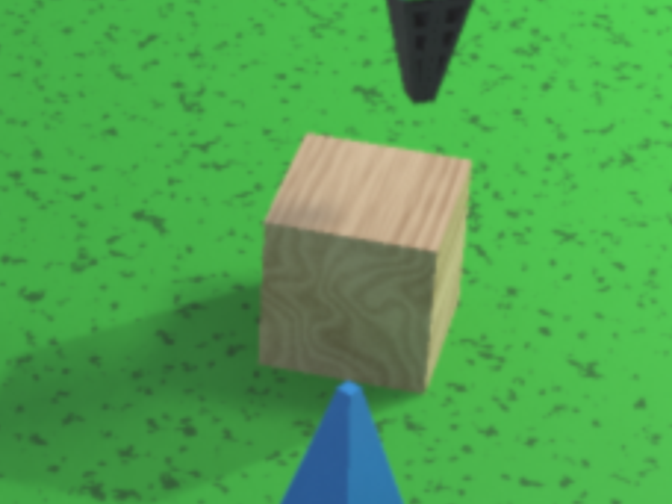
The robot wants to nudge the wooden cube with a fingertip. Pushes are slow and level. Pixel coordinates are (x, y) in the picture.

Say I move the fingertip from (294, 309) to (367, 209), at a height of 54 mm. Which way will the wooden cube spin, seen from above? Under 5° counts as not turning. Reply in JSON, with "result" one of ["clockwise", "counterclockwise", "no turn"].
{"result": "no turn"}
